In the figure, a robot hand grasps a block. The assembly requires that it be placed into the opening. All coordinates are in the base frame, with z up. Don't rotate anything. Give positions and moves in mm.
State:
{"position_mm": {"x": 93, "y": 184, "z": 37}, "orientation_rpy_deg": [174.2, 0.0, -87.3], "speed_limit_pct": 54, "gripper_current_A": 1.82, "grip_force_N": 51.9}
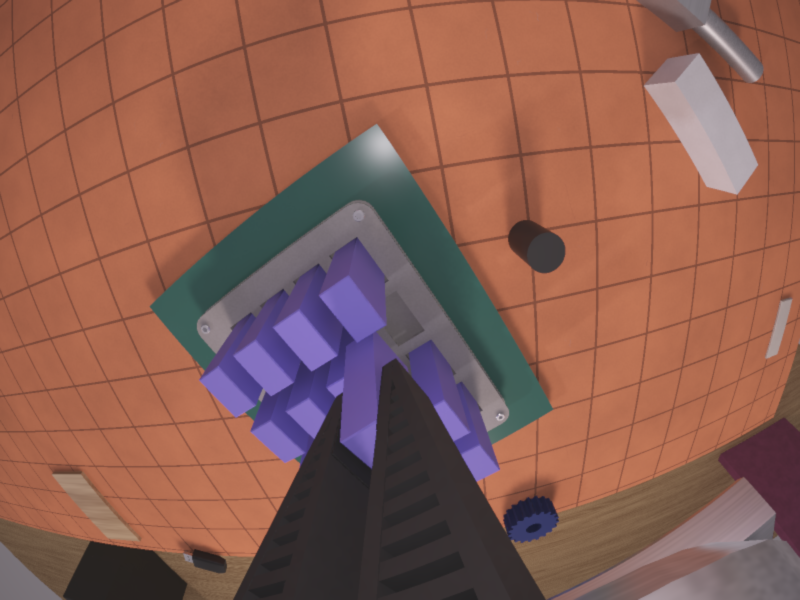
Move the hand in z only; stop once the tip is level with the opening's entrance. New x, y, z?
{"x": 93, "y": 184, "z": 3}
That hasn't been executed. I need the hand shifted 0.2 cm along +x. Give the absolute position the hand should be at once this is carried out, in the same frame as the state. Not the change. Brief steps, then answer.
Now at {"x": 93, "y": 184, "z": 37}
Move by {"x": 2, "y": 0, "z": 0}
x: 93 + 2 = 95
y: 184 + 0 = 184
z: 37 + 0 = 37
Final answer: {"x": 95, "y": 184, "z": 37}
